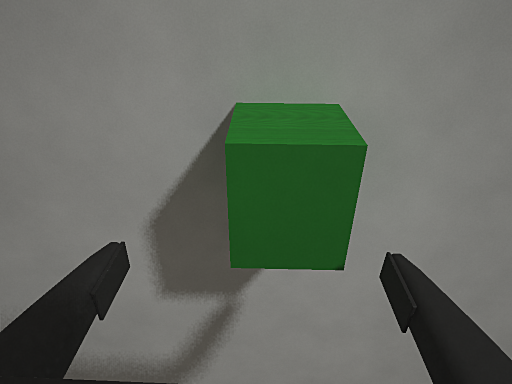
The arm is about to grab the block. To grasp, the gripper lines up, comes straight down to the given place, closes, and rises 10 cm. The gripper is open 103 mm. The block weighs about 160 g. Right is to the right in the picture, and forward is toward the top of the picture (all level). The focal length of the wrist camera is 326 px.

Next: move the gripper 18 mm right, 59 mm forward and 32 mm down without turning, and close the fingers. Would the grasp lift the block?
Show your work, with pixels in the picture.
Open fingertips: (171, 87) and (430, 97)
Their height above the table: 35 mm
Way in: clear.
Between the pads: nothing. They close 7 mm to the side of it.
Answer: No.
